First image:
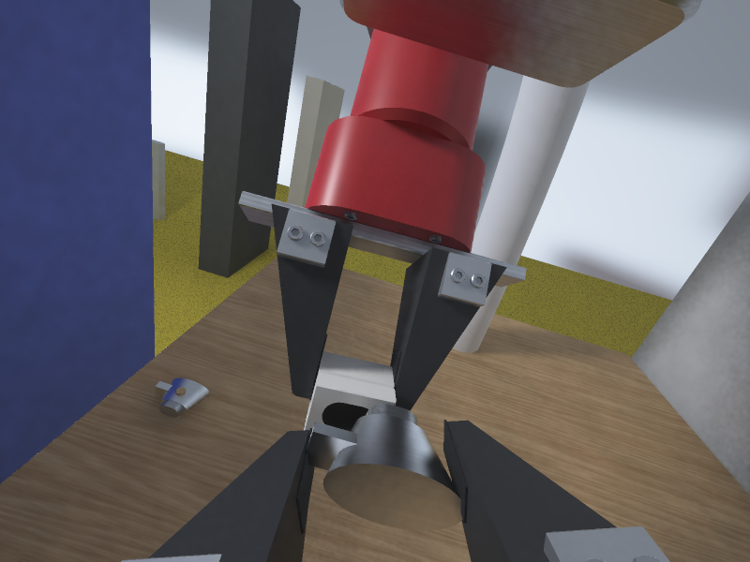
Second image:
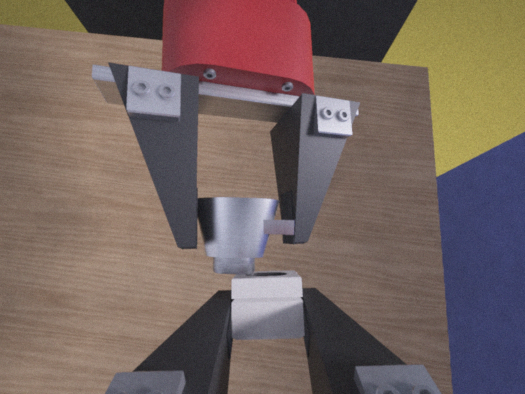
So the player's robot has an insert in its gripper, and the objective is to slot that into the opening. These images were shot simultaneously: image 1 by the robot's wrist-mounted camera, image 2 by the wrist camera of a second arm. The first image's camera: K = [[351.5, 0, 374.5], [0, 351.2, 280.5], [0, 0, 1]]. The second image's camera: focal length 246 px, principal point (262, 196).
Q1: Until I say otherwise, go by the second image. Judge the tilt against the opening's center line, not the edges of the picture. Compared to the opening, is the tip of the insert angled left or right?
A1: Left.
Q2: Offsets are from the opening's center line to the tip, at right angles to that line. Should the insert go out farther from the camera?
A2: Yes
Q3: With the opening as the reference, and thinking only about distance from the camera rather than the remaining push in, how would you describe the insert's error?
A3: Closer to the camera than the target
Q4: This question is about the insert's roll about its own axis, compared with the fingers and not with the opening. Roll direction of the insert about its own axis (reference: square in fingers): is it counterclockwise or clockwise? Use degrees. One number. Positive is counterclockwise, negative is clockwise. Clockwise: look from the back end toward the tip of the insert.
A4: -21
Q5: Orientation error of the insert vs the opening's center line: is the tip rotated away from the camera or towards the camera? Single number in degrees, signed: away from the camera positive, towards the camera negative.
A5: 3
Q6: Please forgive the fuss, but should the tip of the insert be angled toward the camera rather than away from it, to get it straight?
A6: Yes
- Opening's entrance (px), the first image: (348, 418)
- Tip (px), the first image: (391, 419)
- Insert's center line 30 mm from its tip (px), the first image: (394, 492)
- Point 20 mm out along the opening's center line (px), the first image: (345, 464)
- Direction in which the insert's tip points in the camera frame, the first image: [0.02, -0.28, 0.96]
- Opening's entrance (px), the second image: (266, 274)
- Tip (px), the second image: (233, 271)
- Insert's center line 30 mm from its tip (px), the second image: (236, 203)
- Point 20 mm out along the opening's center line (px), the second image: (265, 230)
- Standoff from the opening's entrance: 2.2 mm
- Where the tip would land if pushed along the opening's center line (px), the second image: (233, 276)
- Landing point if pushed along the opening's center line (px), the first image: (391, 415)
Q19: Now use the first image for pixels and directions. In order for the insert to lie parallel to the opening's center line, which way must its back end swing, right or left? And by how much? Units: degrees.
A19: Right, 2 degrees
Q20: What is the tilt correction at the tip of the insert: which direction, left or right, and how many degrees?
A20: Left, 2°
